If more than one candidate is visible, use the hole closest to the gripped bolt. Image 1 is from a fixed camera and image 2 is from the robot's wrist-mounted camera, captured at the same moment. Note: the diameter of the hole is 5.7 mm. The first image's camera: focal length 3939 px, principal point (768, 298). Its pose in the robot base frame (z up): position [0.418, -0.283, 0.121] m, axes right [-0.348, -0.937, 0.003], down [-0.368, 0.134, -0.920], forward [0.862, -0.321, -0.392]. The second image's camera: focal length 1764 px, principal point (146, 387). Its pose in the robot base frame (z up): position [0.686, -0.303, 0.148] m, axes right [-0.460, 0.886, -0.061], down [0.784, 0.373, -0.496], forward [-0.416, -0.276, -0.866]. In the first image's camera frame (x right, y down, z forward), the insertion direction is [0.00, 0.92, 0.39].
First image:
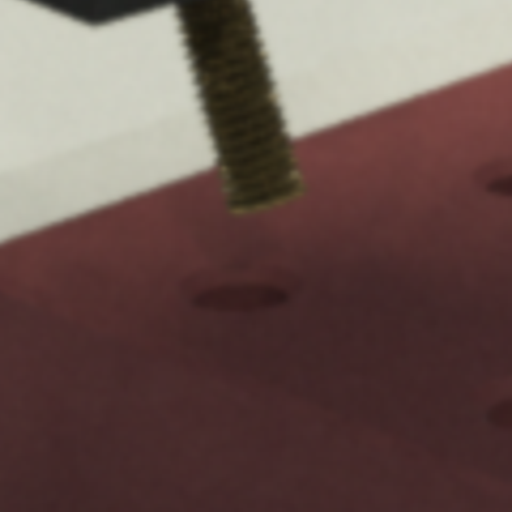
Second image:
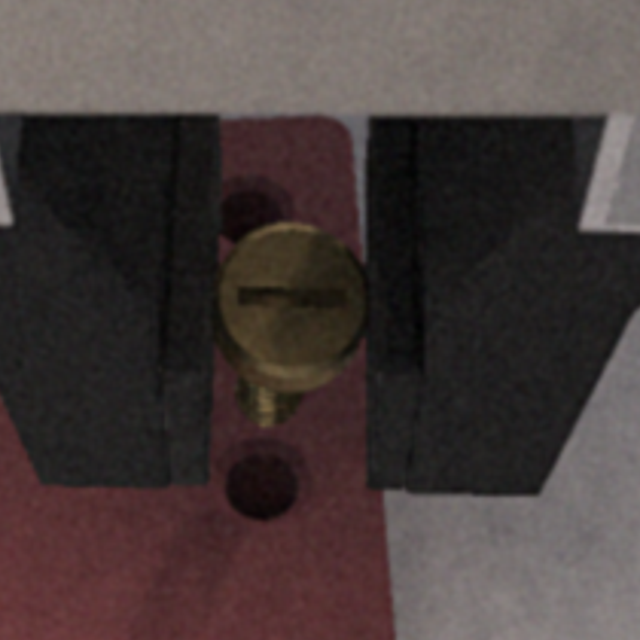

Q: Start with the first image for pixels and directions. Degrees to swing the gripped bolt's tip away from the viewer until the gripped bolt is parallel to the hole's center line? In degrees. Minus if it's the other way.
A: +11

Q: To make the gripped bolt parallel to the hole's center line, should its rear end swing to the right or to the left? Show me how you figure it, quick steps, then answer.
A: Tip at (267, 202)
10 mm back along its center line: (221, 38)
If it were straight, that would be at (259, 40)
The difference has a component of 38.2 px to the left
At about 17.46 px/mm, that's 38.2 / 17.46 = 2.2 mm
Its rear end leans asin(2.2 / 10) = 13° that way, so its tip points to the right
So: right

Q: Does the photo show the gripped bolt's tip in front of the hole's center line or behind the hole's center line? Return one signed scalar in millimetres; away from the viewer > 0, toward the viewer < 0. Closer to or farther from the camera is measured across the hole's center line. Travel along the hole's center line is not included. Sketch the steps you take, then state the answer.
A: The first image: tip at (267, 202), hole at (239, 286)
The second image: tip at (268, 394), hole at (261, 481)
Let g be the gap along the axis, d the offset away from the first image's camera, and s the offset to the right in the first image
s ≈ 1.9 mm
In the first image it looks 4.9 mm out along the axis: 0.92 g + 0.39 d = 4.9
In the second image it looks 6.3 mm out along the axis: 0.45 g - 0.7 d + 0.56 s = 6.3
Solving: g = 6.7 mm, d = -3.2 mm
So: -3.2
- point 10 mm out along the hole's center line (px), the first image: (231, 130)
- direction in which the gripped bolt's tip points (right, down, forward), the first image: [0.24, 0.94, 0.23]
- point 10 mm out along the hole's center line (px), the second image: (260, 417)
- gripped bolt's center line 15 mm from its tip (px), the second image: (281, 341)
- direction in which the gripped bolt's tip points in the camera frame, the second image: [0.01, 0.23, 0.97]
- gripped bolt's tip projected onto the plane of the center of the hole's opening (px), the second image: (268, 437)
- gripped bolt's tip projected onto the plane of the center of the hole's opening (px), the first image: (273, 306)

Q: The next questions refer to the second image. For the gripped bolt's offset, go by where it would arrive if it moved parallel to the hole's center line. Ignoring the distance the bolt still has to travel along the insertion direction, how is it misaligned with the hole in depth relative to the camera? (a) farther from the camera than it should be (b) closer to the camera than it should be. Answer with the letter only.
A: a

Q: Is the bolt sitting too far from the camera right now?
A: Yes
